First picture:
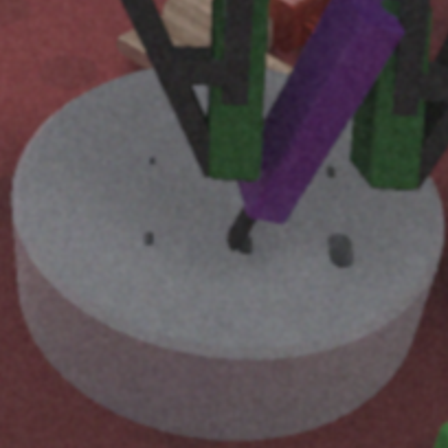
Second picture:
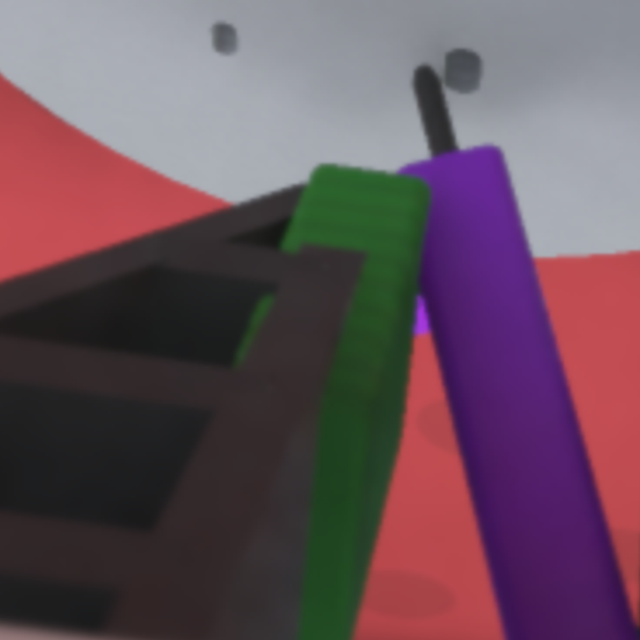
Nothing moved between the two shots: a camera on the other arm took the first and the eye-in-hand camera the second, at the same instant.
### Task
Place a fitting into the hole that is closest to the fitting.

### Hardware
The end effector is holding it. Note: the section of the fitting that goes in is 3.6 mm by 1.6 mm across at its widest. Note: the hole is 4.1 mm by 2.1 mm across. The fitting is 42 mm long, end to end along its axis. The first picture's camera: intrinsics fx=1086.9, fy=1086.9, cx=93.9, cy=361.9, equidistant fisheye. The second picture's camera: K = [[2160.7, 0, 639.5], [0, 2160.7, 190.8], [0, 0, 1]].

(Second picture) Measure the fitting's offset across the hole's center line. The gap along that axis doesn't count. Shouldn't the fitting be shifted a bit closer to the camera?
Yes

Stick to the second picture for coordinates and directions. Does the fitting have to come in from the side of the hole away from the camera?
Yes

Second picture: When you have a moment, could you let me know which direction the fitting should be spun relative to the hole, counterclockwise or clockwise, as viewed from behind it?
Clockwise

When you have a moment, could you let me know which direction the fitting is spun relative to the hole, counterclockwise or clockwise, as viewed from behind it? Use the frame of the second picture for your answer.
Counterclockwise

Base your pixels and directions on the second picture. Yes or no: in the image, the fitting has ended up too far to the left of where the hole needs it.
Yes

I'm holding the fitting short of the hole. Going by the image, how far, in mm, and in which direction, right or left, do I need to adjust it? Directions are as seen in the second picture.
2 mm, right

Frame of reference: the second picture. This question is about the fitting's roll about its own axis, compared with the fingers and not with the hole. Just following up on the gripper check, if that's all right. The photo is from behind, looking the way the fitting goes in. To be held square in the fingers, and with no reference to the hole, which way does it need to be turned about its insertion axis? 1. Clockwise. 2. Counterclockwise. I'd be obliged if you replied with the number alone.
1

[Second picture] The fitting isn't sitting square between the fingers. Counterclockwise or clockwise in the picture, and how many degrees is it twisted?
Counterclockwise, 11°

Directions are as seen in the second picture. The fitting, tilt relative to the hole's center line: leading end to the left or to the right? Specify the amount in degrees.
19 deg left

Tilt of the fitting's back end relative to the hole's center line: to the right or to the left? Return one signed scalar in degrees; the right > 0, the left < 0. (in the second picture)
19

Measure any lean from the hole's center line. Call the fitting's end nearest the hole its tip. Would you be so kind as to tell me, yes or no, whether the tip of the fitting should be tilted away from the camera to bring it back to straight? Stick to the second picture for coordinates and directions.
No

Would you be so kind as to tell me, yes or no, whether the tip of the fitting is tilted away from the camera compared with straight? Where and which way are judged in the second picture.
Yes
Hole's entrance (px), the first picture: [245, 244]
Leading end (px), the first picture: [231, 244]
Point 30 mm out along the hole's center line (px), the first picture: [268, 71]
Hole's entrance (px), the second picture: [462, 71]
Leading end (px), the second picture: [424, 77]
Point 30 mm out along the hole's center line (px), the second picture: [383, 543]
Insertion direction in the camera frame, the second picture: [0.08, -0.81, 0.58]
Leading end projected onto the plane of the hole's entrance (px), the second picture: [425, 73]
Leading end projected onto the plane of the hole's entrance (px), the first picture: [230, 246]
